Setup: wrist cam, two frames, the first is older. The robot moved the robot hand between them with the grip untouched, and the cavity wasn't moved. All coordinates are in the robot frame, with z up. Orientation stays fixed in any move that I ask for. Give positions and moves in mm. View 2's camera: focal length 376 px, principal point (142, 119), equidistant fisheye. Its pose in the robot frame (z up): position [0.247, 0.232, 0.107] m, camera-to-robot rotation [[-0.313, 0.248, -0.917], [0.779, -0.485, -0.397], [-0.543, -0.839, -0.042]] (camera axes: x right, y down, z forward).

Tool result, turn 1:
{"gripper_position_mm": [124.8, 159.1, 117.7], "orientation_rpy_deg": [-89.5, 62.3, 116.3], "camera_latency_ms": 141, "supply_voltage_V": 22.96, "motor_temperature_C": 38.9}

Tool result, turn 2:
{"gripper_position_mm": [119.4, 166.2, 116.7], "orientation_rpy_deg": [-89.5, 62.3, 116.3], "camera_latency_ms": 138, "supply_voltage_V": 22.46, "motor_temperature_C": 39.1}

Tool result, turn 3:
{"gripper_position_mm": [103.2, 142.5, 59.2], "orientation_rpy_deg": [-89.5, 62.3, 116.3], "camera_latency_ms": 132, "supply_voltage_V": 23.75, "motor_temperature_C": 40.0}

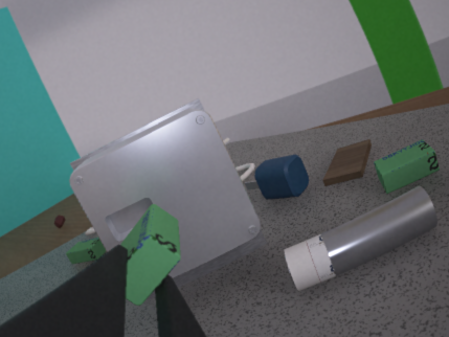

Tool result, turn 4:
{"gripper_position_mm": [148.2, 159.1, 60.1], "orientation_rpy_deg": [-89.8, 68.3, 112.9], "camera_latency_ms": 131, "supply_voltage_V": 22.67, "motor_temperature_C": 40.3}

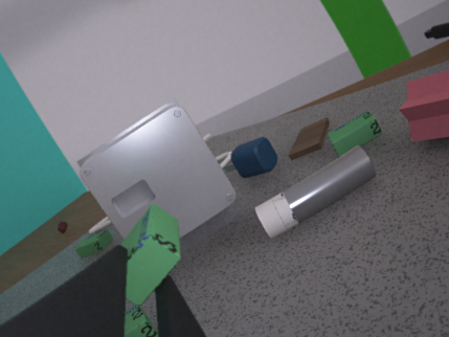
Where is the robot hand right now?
[148.2, 159.1, 60.1]

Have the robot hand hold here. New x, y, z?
[148.2, 159.1, 60.1]
